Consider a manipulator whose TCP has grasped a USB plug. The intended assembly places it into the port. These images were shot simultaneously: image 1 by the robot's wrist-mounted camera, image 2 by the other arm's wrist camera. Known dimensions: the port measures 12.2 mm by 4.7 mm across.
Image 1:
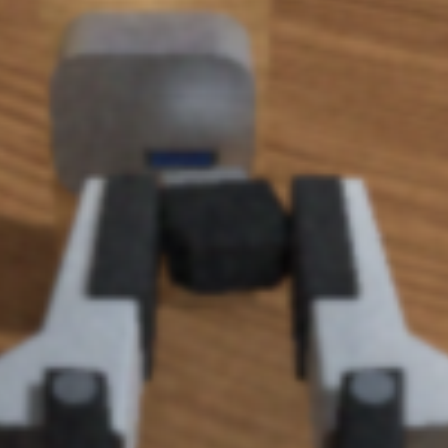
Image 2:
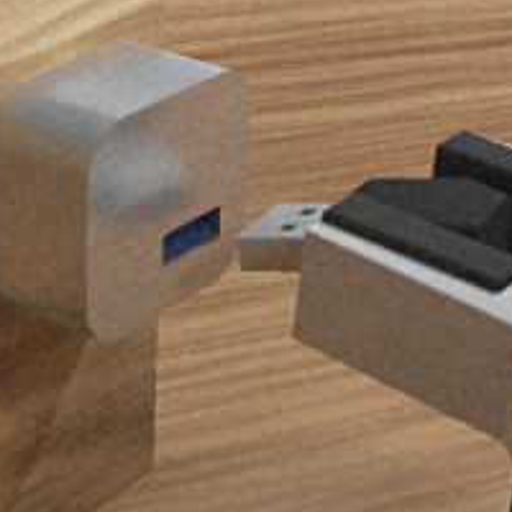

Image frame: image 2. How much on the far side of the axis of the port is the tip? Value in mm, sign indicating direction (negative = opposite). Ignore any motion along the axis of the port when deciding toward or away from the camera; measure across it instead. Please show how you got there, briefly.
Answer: Image 2: tip at [259, 236], port at [191, 237]
Image 1: tip at [203, 182], port at [181, 161]
Let g be the gap along the axis, d the offset away from image 2's camera, and s the offset downward in image 2
s ≈ -2.6 mm
In image 2 it looks 7.7 mm out along the axis: 0.86 g + 0.51 d = 7.7
In image 1 it looks 3.5 mm across the axis (right is positive): 0.88 d - 0.48 s = 3.5
Solving: g = 7.4 mm, d = 2.6 mm
=> +2.6
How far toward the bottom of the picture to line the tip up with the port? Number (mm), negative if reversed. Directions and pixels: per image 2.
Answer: +2.6
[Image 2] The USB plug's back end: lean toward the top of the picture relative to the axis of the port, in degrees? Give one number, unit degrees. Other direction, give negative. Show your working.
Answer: Tip at [259, 236]
30 mm back along its center line: [488, 238]
If it were straight, that would be at [476, 308]
The difference has a component of 70.1 px toward the top of the picture
At about 8.63 px/mm, that's 70.1 / 8.63 = 8.1 mm
Its back end leans asin(8.1 / 30) = 16° that way, so its tip points toward the bottom of the picture
=> +16
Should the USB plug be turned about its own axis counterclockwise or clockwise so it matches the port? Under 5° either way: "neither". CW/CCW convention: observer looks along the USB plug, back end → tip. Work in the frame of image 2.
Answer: neither
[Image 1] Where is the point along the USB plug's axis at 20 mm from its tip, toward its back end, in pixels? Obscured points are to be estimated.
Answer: [223, 234]
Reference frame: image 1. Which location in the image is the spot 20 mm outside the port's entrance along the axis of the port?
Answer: [180, 237]
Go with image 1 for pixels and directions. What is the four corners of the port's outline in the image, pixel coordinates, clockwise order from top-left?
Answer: [142, 149], [219, 149], [218, 173], [143, 172]
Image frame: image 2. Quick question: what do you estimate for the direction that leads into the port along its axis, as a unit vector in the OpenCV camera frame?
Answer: [-0.88, -0.30, 0.37]
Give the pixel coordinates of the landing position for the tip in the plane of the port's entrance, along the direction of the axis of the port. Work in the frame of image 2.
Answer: [208, 220]
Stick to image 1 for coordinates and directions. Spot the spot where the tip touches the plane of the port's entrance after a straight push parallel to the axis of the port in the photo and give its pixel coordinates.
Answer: [202, 155]
